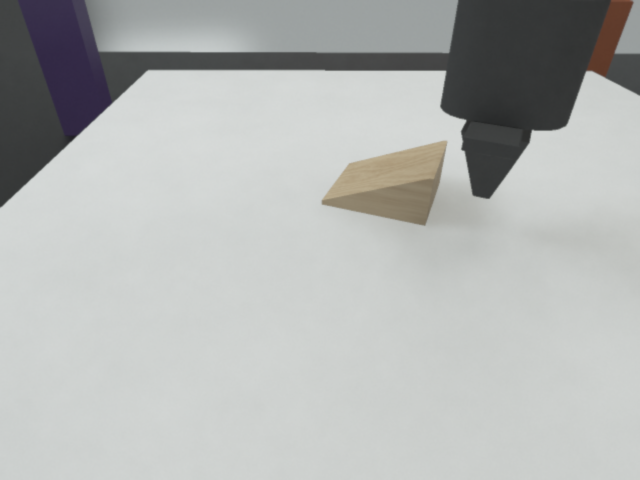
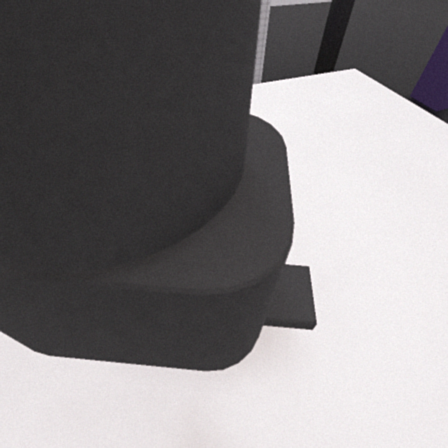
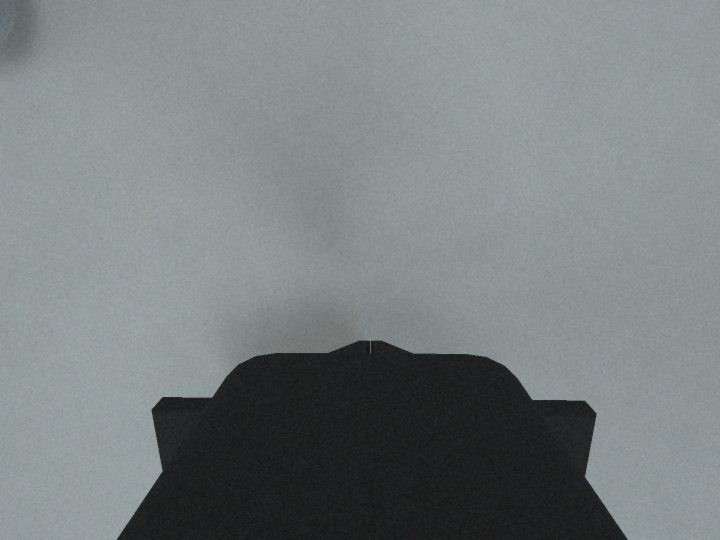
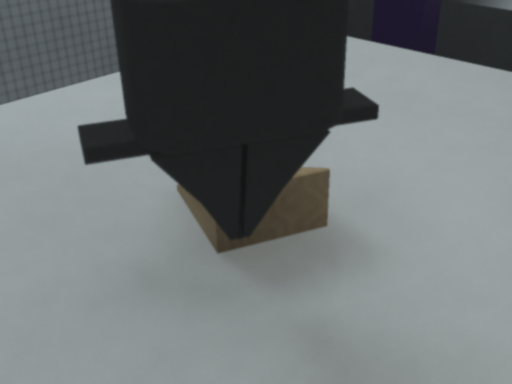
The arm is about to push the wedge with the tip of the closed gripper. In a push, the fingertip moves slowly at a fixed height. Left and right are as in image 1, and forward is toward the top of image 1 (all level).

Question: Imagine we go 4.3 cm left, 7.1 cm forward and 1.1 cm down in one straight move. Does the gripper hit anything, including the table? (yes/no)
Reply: yes
